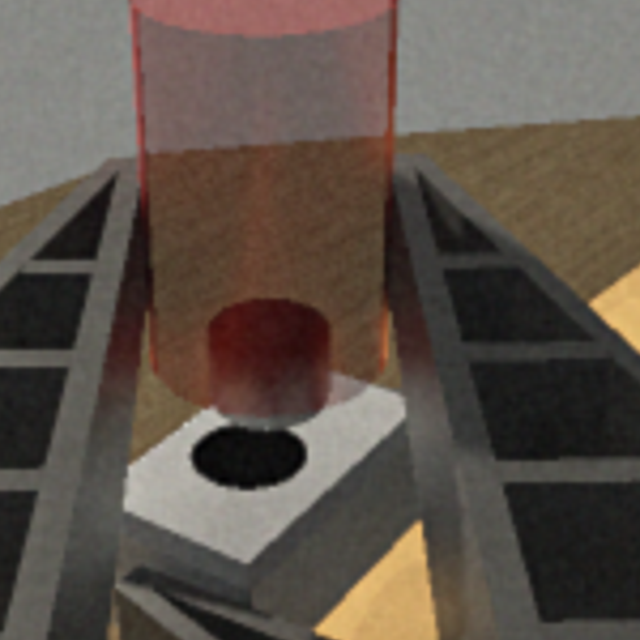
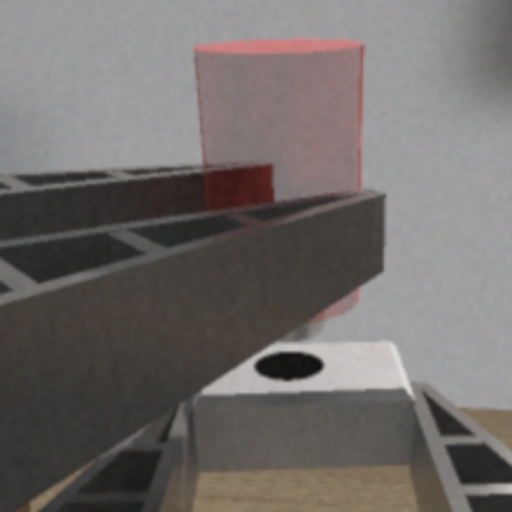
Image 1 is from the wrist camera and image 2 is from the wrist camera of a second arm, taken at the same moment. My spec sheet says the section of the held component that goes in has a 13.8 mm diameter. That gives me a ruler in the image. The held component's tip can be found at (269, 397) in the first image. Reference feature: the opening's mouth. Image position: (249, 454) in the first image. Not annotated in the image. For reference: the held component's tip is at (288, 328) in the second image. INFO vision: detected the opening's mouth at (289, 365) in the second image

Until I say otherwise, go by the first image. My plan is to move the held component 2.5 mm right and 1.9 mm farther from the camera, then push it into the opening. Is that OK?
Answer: No. That move goes the wrong way. Shift the held component 2.5 mm left and 1.9 mm farther from the camera. Then guide it straight in.
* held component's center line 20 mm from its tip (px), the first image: (267, 242)
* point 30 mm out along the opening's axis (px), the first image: (244, 228)
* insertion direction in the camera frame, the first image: [0.00, 0.89, 0.46]
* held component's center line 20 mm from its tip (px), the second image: (284, 222)
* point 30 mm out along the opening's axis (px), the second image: (284, 213)
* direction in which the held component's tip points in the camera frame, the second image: [0.02, 0.86, 0.52]
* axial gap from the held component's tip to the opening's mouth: 9.2 mm
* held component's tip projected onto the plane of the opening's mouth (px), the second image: (289, 372)
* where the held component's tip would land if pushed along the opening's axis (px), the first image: (270, 463)
